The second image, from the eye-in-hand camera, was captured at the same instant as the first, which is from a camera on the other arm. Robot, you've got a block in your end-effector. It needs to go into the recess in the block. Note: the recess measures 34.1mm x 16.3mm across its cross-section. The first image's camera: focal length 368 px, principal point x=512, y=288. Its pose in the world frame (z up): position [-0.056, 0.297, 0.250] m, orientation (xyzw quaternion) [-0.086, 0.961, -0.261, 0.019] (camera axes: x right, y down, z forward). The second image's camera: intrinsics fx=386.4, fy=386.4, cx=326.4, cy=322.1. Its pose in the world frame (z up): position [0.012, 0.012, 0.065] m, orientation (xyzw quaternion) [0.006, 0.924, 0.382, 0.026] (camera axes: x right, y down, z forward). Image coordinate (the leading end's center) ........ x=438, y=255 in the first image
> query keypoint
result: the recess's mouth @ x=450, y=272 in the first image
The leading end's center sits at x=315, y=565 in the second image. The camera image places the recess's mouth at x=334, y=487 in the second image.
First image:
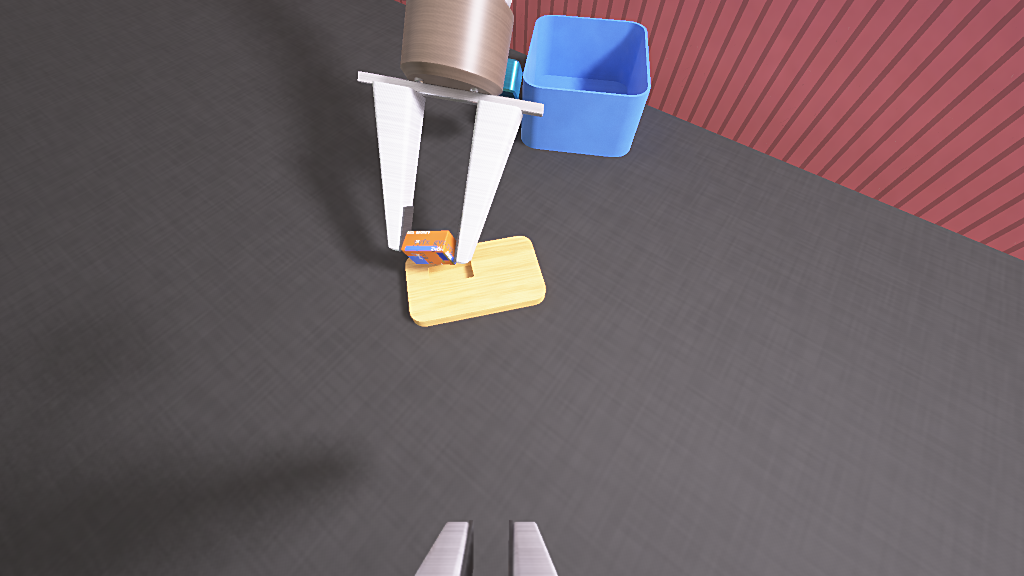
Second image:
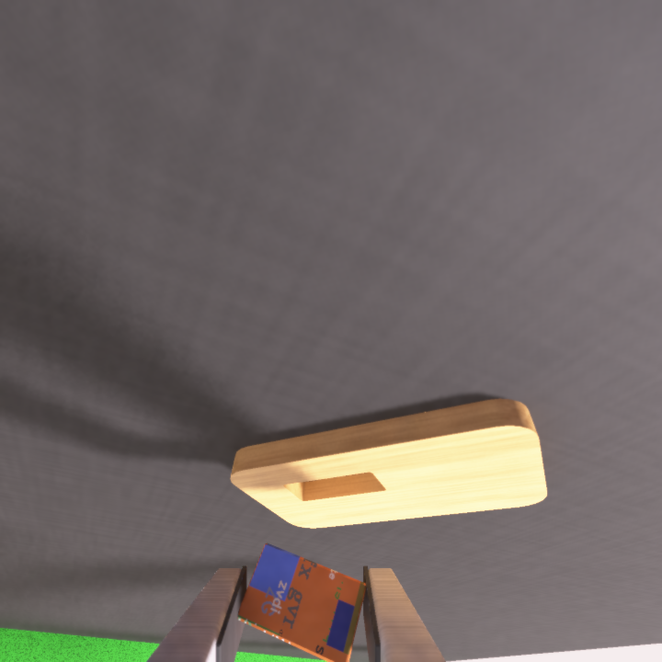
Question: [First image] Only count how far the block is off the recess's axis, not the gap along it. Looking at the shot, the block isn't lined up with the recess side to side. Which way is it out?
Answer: Left

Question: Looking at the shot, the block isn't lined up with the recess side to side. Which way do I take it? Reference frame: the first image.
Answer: Right

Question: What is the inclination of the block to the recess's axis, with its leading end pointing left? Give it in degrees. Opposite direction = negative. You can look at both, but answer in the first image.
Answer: -18

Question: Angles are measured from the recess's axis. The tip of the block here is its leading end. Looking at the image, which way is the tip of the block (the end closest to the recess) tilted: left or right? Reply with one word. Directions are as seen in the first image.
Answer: right

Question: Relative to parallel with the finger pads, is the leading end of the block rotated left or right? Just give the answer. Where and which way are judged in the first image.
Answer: Right

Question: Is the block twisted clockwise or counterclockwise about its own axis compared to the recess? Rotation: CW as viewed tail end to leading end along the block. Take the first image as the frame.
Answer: Clockwise

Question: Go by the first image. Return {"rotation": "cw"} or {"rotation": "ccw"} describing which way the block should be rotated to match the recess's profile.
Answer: {"rotation": "ccw"}

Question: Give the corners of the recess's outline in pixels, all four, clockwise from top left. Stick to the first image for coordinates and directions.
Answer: x=427, y=267, x=470, y=259, x=474, y=276, x=429, y=285

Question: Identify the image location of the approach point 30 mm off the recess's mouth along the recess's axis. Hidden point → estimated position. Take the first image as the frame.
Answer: x=444, y=249

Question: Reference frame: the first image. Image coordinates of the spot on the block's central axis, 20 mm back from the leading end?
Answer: x=424, y=240

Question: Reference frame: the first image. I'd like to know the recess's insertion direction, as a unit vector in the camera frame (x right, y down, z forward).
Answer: [-0.01, 0.50, 0.86]

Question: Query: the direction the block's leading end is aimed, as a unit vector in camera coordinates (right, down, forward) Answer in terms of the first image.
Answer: [0.30, 0.43, 0.85]

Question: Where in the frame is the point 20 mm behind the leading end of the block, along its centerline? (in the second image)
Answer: x=291, y=641

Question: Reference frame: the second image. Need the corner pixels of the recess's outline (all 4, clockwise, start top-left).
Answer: x=282, y=485, x=371, y=471, x=387, y=490, x=302, y=501

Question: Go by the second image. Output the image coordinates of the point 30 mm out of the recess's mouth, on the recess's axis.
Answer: x=331, y=587

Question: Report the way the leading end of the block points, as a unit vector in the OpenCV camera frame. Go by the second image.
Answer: [0.33, -0.75, 0.58]

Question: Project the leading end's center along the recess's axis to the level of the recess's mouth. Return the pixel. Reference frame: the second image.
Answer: x=319, y=489

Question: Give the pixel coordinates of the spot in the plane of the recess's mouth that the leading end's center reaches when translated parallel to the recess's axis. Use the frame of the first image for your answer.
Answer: x=443, y=273
